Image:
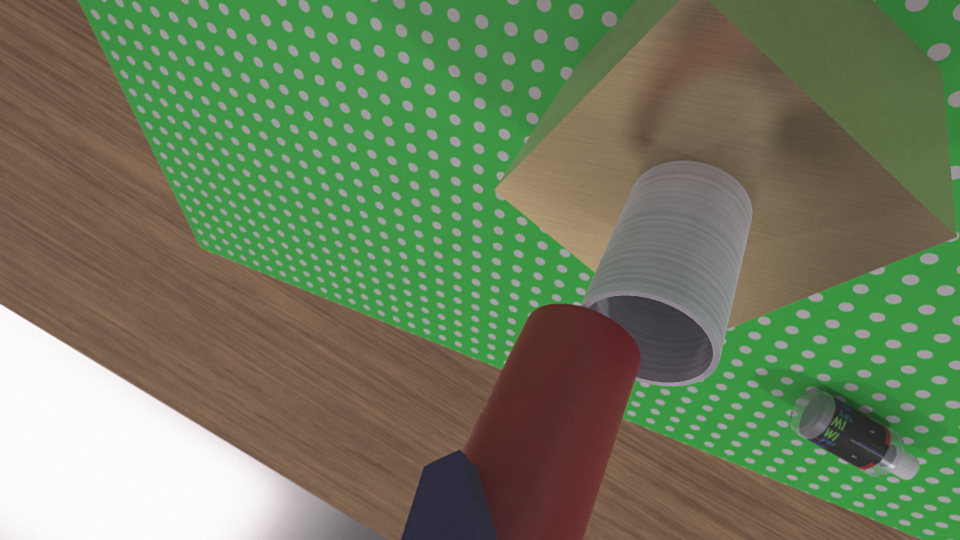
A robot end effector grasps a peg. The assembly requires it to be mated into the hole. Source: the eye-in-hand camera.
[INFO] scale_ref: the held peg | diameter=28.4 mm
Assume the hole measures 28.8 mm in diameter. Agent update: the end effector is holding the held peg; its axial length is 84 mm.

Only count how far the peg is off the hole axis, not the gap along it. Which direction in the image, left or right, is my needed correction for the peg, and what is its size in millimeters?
Right, 12.8 mm

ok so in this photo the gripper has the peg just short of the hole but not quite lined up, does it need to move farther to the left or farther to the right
farther to the right

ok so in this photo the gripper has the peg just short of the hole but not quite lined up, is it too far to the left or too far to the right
too far to the left

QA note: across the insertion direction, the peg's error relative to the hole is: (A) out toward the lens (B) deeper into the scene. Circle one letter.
B

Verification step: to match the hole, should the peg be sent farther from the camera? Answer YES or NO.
NO
